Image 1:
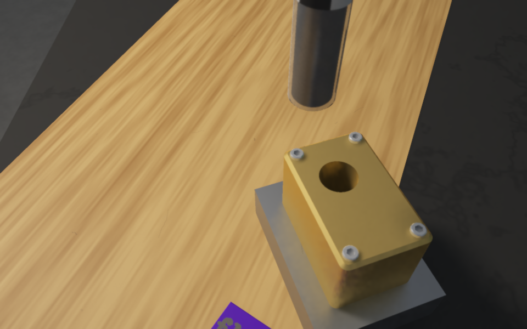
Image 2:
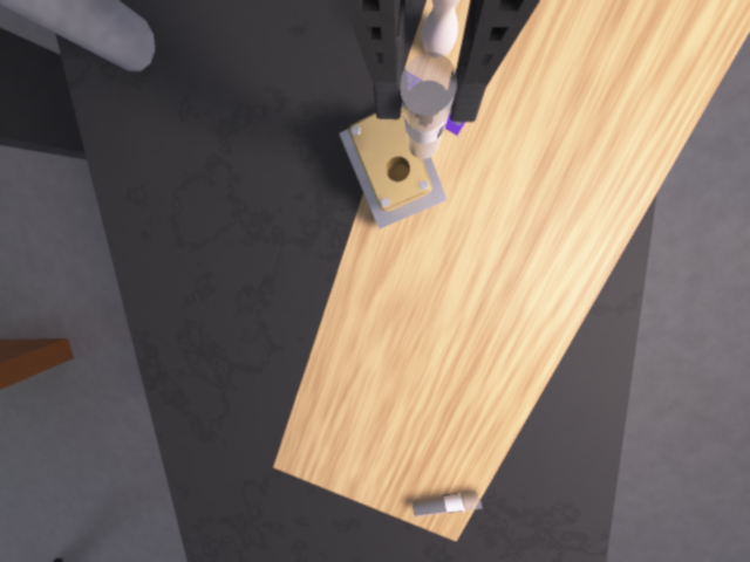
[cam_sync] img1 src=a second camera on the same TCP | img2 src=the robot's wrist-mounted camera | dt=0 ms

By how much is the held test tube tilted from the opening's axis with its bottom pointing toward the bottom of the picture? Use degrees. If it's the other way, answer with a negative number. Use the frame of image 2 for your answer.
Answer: -0.2
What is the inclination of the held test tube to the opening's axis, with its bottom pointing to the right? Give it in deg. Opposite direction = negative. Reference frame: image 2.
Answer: 1.2
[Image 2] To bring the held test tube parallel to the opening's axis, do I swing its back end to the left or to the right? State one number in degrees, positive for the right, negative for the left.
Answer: 1.2
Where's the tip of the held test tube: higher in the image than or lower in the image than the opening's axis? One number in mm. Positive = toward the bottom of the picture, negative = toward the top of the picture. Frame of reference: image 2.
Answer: -6
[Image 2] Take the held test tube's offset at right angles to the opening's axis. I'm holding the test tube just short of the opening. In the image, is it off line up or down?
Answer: up
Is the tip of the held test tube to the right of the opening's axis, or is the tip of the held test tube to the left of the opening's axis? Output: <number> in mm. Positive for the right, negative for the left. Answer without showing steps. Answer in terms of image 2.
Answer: 16
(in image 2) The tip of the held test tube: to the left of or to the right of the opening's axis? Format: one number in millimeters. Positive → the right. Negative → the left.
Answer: 16
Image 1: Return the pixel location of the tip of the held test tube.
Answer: (311, 96)
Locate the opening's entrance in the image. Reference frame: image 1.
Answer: (338, 176)
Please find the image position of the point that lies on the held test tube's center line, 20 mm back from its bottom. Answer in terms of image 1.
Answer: (317, 48)
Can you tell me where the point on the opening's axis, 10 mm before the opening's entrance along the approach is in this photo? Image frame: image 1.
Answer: (341, 162)
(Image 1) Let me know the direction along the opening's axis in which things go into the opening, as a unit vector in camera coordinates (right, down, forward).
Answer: [0.02, 0.64, 0.77]
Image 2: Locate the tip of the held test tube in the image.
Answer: (423, 142)
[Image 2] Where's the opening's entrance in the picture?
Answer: (398, 169)
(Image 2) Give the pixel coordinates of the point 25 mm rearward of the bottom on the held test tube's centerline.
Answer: (424, 130)
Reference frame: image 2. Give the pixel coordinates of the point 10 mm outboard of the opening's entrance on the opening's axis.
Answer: (397, 167)
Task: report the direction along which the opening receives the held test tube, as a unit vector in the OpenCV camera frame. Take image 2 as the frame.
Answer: [0.12, -0.22, 0.97]
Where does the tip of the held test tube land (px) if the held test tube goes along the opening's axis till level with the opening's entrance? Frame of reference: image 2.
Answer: (420, 159)
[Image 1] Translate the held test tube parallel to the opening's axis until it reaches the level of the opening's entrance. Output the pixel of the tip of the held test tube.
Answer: (302, 185)
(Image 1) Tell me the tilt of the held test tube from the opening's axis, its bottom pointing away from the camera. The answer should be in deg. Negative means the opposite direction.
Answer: -0.3
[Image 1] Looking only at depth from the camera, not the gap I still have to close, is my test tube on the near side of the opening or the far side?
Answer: It's on the near side.
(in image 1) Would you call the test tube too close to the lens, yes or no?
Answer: Yes
